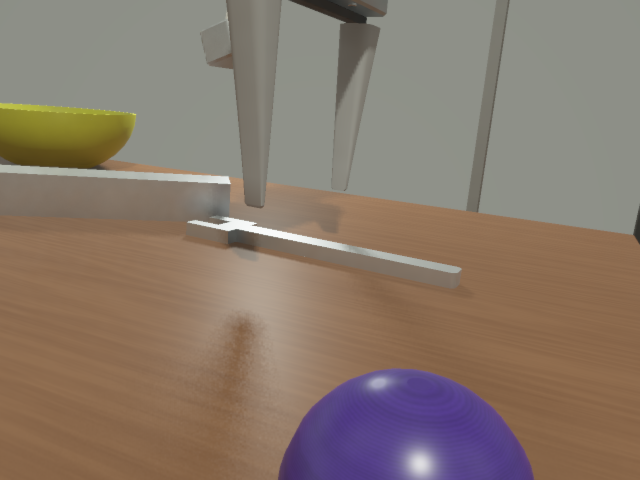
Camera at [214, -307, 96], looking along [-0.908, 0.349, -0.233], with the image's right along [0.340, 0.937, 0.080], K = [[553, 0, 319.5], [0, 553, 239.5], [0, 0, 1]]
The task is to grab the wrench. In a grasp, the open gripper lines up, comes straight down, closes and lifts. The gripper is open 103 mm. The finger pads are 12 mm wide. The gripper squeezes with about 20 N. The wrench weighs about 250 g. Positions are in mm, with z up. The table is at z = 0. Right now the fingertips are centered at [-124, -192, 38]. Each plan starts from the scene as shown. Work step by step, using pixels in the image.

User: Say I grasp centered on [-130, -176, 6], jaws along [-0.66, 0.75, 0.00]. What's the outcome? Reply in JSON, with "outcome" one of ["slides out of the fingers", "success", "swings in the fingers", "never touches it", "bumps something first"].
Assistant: Open fingertips: [277, 256] and [350, 230]
Their height above the table: 6 mm
Way in: clear.
The fingers overlap it by 3 mm from their tips.
Width at the pads: 15 mm
Once gripped, the pads press on it head-on.
Weight: about 250 g
Center of mass: [304, 246], 4 mm horizontally from the middle of where it's gripped
The pads can hold that.
Answer: {"outcome": "success"}

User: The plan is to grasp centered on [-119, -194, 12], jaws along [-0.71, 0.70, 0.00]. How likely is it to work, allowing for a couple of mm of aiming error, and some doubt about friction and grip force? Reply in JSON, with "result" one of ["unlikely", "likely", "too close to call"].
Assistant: Open fingertips: [256, 254] and [329, 225]
Their height above the table: 12 mm
Way in: clear.
Between the pads: nothing. They close 2 mm short of it.
Answer: {"result": "unlikely"}

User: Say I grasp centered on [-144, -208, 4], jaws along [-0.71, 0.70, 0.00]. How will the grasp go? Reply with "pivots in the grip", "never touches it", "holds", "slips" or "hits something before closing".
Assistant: Open fingertips: [224, 254] and [300, 227]
Their height above the table: 4 mm
Way in: clear.
The fingers overlap it by 5 mm from their tips.
Width at the pads: 15 mm
Once gripped, the pads press on it head-on.
Weight: about 250 g
Center of mass: [304, 246], 29 mm horizontally from the middle of where it's gripped
The pads can hold that.
Answer: holds

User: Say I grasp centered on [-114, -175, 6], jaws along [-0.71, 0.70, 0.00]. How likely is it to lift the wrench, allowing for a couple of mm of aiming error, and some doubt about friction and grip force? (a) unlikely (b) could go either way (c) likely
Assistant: Open fingertips: [291, 265] and [355, 234]
Their height above the table: 6 mm
Way in: clear.
The fingers overlap it by 3 mm from their tips.
Width at the pads: 15 mm
Once gripped, the pads press on it head-on.
Weight: about 250 g
Center of mass: [304, 246], 17 mm horizontally from the middle of where it's gripped
The pads can hold that.
Answer: c

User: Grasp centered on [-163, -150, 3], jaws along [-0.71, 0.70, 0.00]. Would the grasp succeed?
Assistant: Open fingertips: [305, 248] and [359, 224]
Their height above the table: 3 mm
Way in: a finger hits the wrench at [309, 241].
Answer: No.

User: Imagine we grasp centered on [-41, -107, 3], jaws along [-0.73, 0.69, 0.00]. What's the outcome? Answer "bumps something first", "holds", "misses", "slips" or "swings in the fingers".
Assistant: Open fingertips: [466, 311] and [490, 265]
Their height above the table: 3 mm
Way in: clear.
Between the pads: nothing. They close 6 mm to the side of it.
Answer: misses

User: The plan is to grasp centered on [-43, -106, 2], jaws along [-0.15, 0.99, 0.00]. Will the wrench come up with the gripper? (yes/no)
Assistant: Open fingertips: [409, 291] and [539, 277]
Their height above the table: 2 mm
Way in: clear.
The fingers overlap it by 7 mm from their tips.
They only catch its edge, so the first finger pushes it aside.
Answer: no
